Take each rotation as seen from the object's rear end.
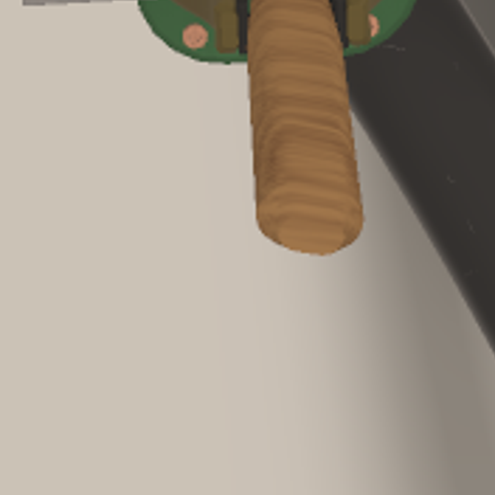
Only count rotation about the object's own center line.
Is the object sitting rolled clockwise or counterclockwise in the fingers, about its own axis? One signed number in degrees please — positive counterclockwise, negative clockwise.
14
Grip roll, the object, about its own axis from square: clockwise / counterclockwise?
counterclockwise
